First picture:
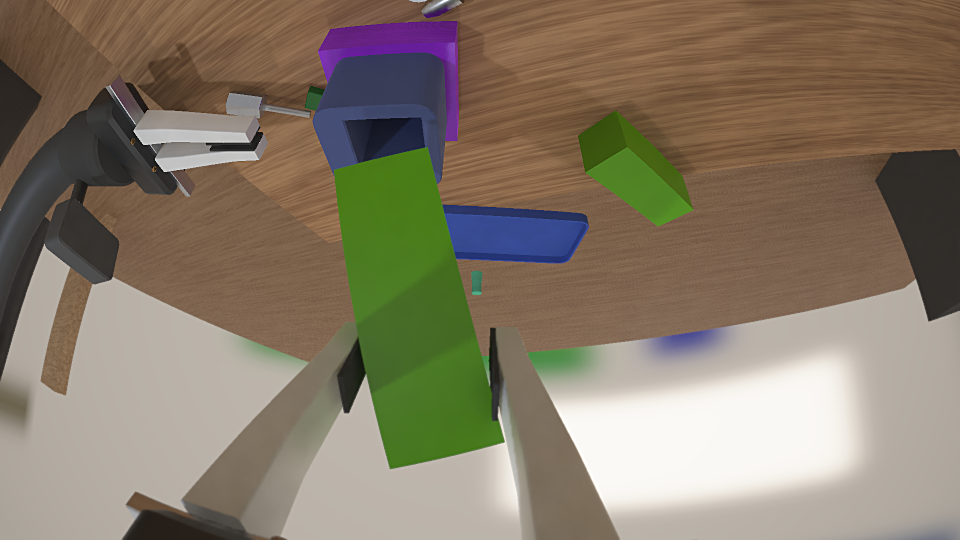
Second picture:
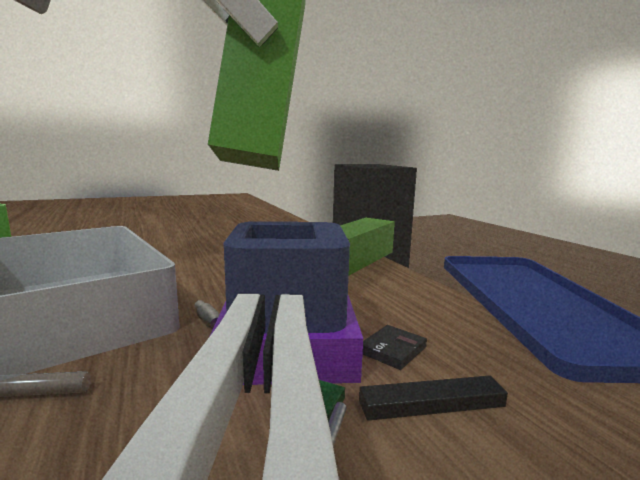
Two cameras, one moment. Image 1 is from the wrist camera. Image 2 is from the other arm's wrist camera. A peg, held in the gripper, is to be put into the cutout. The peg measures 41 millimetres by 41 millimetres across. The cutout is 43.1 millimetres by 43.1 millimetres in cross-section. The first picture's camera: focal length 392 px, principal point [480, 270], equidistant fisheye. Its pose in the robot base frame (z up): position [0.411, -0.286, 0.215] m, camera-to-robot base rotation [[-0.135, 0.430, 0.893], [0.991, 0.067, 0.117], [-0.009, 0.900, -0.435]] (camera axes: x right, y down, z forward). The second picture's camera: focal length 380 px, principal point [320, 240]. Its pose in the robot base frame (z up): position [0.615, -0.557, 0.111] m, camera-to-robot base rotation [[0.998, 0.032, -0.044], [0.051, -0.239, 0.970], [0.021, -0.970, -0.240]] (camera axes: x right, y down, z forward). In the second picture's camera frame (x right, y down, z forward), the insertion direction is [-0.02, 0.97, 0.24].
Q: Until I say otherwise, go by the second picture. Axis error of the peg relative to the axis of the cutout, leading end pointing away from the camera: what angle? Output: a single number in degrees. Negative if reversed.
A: -15

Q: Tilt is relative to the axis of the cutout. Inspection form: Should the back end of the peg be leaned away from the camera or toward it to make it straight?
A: The back end should be leaned 15° toward the camera.

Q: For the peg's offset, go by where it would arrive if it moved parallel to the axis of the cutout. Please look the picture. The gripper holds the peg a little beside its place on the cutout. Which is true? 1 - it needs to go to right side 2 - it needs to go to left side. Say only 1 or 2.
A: 1

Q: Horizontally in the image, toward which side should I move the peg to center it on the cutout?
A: The right.

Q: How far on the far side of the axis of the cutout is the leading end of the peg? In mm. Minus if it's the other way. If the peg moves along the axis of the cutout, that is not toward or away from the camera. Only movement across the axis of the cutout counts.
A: +12.3

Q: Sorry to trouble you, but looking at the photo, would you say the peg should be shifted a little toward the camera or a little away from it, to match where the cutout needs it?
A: toward

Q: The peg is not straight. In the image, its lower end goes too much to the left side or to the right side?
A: left

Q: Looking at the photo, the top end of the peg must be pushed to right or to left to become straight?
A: left
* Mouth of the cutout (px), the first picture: [387, 146]
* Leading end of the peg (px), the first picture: [388, 182]
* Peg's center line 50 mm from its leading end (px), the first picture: [408, 283]
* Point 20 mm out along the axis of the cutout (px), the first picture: [382, 172]
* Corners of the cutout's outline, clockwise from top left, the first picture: [344, 121], [421, 118], [427, 170], [360, 171]
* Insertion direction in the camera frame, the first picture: [0.01, -0.90, 0.44]
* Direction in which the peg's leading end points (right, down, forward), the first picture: [-0.26, -0.93, 0.28]
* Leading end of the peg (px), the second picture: [246, 158]
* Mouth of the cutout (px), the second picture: [281, 230]
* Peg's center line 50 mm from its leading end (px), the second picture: [258, 82]
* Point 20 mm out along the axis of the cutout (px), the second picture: [281, 199]
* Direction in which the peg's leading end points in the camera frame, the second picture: [-0.15, 0.99, -0.04]
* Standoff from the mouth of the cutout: 44.4 mm
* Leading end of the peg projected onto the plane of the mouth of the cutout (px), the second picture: [248, 226]
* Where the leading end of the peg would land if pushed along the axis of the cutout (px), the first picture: [400, 117]
